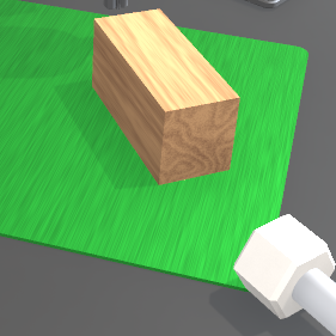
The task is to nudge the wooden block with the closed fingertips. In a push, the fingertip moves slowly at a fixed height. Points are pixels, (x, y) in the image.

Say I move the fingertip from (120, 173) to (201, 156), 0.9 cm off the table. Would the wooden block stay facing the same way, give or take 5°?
No
